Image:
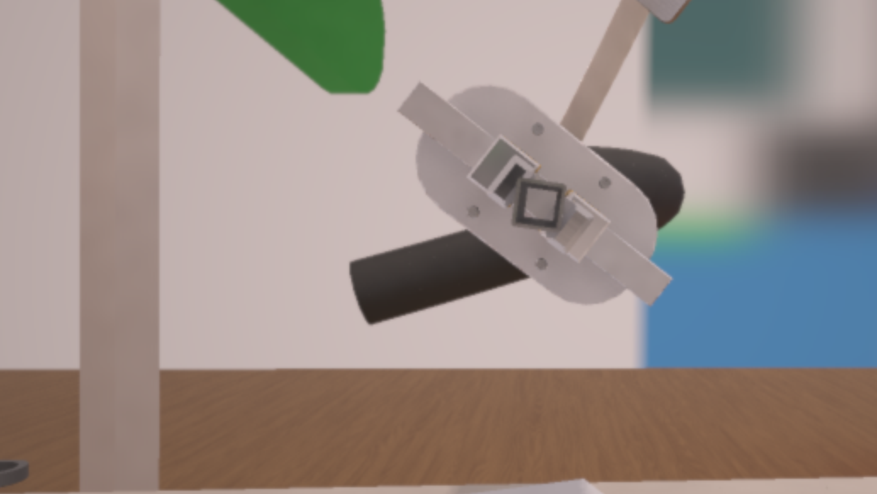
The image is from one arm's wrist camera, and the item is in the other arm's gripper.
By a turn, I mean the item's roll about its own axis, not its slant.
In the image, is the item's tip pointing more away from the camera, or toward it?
toward
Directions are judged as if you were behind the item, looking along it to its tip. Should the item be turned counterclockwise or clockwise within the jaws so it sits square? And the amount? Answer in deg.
counterclockwise, 30°
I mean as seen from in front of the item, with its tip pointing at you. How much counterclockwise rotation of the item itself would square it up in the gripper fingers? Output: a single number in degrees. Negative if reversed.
-30
